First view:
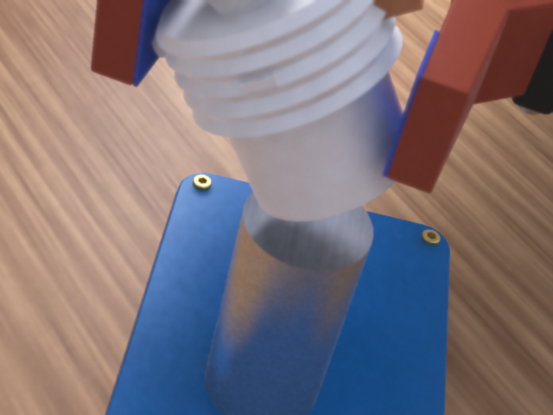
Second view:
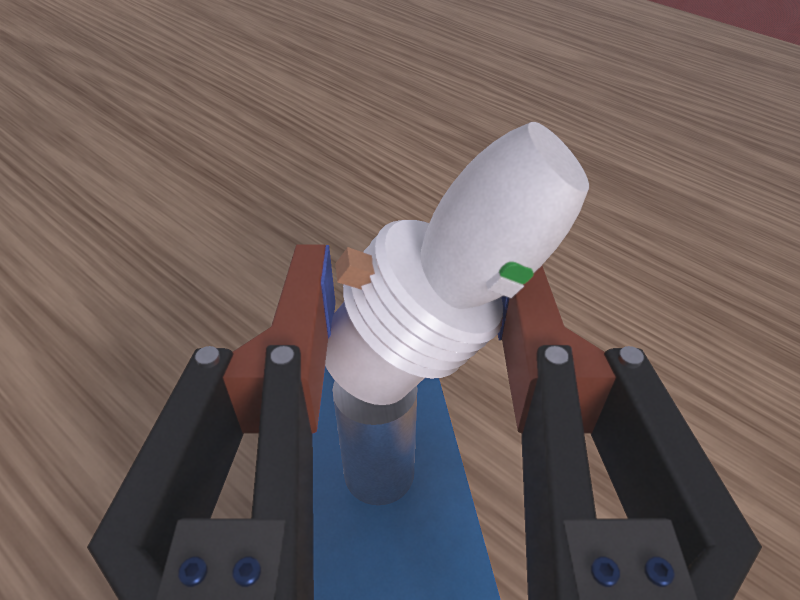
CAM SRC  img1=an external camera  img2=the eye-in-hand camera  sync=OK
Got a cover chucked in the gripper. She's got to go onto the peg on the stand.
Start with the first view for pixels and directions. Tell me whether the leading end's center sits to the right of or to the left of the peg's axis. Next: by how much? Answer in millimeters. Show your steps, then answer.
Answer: Leading end at [334, 170], peg at [308, 221]
Gap along the axis ≈ 13.9 mm
Pushed straight on, it lands at [317, 225]
Its miss has a component of 10.0 px to the right
Scale that way ≈ 5.39 px/mm
Offset = 10.0 / 5.39 = 1.9 mm
=> 1.9 mm right
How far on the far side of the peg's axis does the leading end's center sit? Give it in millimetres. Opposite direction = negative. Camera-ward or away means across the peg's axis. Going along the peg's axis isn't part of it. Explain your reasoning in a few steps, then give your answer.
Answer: The first view: leading end at [334, 170], peg at [308, 221]
The second view: leading end at [366, 358], peg at [375, 388]
Let g be the gap along the axis, d the offset away from the first view's camera, and s the offset to the right in the first view
s ≈ 1.8 mm
In the first view it looks 10.1 mm out along the axis: 0.74 g + 0.68 d = 10.1
In the second view it looks 8.4 mm out along the axis: 0.59 g - 0.81 d - 0.02 s = 8.4
Solving: g = 13.9 mm, d = -0.3 mm
=> -0.3
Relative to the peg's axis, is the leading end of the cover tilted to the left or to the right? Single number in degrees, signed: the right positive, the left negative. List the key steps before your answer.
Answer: Leading end at [334, 170]
30 mm back along its center line: [274, 22]
If it were straight, that would be at [376, 30]
The difference has a component of 100.9 px to the left
At about 6.21 px/mm, that's 100.9 / 6.21 = 16.2 mm
Its back end leans asin(16.2 / 30) = 33° that way, so its leading end points to the right
=> +33
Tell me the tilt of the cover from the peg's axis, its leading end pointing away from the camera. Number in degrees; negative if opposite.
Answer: -3
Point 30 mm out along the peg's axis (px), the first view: [345, 95]
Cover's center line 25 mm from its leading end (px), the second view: [417, 304]
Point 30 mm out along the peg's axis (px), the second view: [371, 318]
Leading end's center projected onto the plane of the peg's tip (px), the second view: [368, 388]
